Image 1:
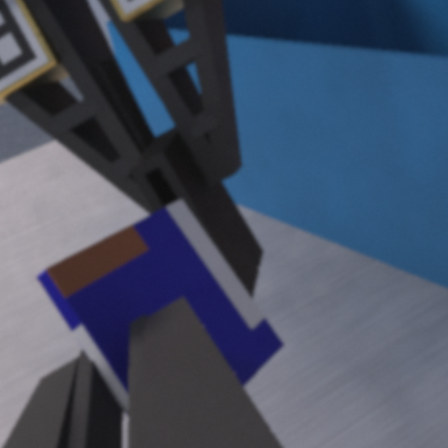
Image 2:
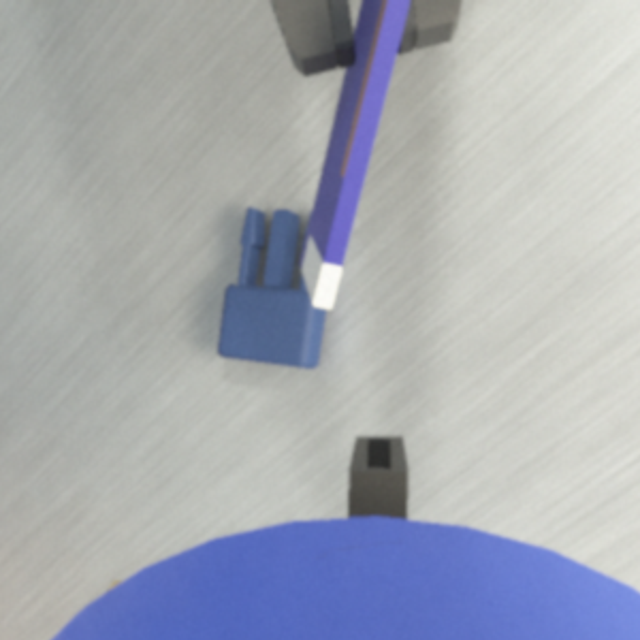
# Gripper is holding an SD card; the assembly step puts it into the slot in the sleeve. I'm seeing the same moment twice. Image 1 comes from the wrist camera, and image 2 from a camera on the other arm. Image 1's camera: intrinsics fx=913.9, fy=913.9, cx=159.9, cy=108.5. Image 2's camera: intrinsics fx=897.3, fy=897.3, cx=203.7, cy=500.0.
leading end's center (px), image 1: (227, 273)
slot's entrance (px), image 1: (190, 236)
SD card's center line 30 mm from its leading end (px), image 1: (111, 358)
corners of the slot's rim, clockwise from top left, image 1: (144, 175), (158, 167), (236, 296), (222, 303)
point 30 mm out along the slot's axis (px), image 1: (153, 316)
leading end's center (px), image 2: (313, 285)
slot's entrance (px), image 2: (379, 451)
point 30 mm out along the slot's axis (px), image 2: (385, 197)
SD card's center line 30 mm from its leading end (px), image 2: (380, 13)
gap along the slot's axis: 2.02 cm
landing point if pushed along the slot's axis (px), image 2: (312, 448)
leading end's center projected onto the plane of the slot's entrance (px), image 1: (242, 224)

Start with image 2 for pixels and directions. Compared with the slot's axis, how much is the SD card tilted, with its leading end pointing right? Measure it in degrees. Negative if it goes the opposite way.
-14

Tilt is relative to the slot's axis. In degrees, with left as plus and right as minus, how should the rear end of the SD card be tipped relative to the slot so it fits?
+14°

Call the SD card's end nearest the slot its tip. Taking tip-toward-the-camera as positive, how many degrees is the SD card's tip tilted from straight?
-12 degrees

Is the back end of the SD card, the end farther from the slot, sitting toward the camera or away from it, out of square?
Toward the camera

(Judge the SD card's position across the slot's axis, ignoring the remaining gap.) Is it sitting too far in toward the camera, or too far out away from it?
Too far out away from it

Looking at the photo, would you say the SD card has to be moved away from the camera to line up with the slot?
No

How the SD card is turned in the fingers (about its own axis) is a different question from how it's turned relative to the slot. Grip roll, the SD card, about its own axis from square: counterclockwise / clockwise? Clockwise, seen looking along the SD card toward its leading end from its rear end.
counterclockwise

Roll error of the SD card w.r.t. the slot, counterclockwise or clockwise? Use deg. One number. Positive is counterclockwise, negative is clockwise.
10

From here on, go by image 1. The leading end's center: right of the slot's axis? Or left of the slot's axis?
right

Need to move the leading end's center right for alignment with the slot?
no
